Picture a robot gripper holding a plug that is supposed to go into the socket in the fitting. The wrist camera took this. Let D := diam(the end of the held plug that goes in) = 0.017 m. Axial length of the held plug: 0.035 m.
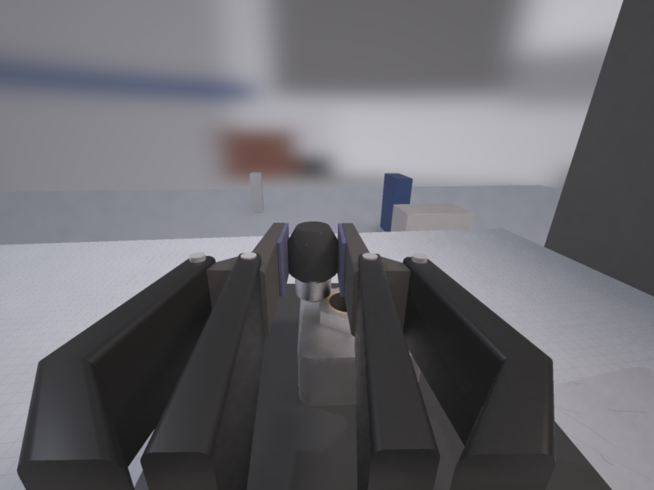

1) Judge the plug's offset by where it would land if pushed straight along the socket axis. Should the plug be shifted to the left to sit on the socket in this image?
No

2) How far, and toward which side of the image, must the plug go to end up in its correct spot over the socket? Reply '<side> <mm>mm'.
right 16mm

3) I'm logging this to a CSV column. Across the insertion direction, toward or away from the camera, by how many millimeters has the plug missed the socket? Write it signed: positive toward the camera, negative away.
-4

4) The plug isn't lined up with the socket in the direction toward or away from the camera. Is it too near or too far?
Too far

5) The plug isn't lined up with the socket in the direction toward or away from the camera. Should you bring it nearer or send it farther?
Nearer
